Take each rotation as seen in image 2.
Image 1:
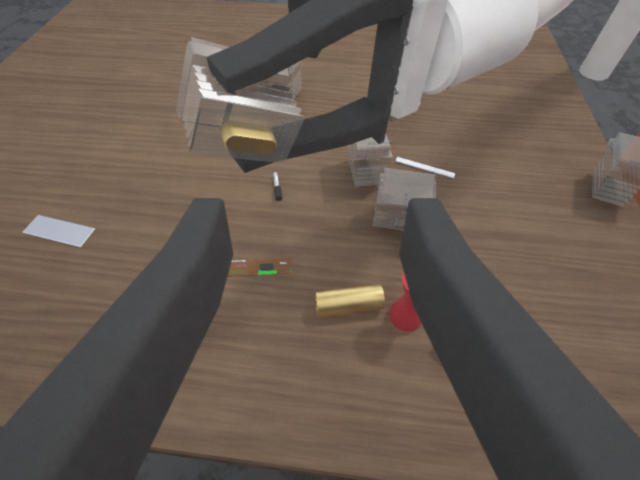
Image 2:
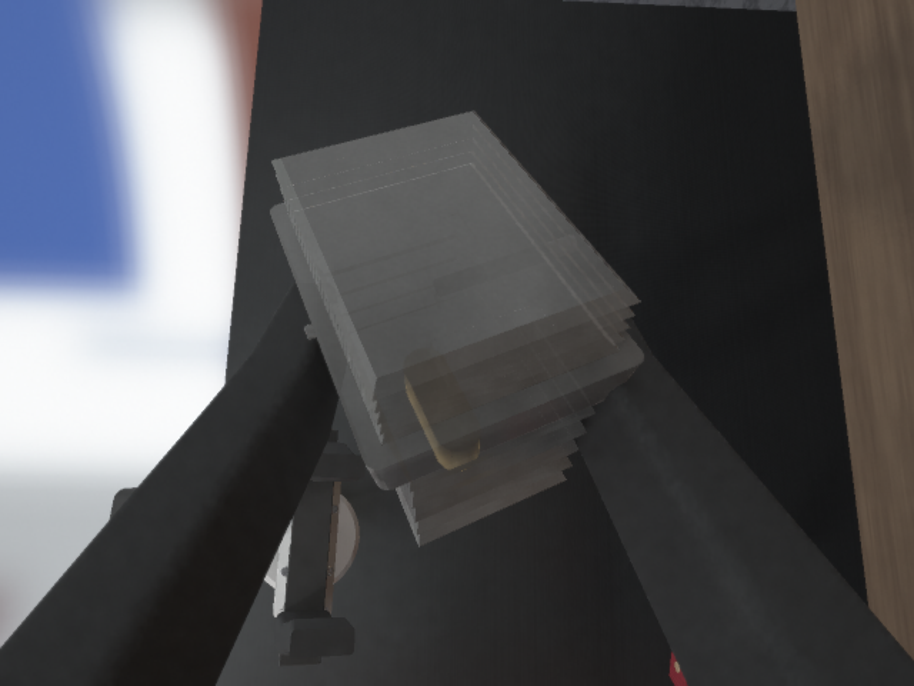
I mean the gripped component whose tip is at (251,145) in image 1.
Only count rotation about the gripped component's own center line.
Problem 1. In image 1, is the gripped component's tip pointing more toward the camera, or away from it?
Toward
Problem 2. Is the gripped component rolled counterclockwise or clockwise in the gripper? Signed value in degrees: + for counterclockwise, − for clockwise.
24
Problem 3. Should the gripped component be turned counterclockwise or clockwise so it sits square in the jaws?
Clockwise
